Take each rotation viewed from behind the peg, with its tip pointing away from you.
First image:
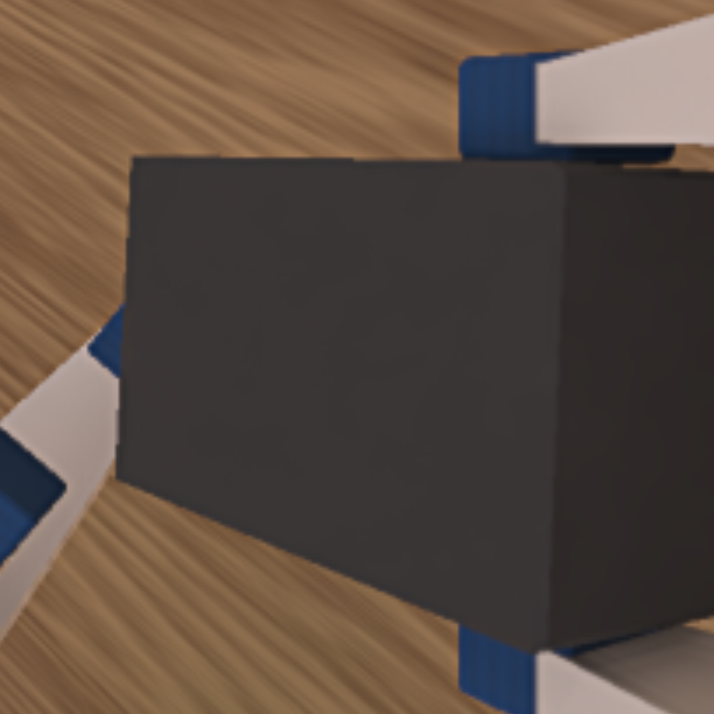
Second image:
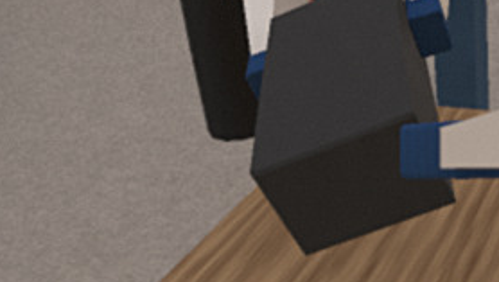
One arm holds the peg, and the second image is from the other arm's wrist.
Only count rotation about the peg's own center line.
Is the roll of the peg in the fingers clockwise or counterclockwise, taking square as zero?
clockwise
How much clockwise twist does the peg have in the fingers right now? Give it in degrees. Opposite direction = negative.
+3.3
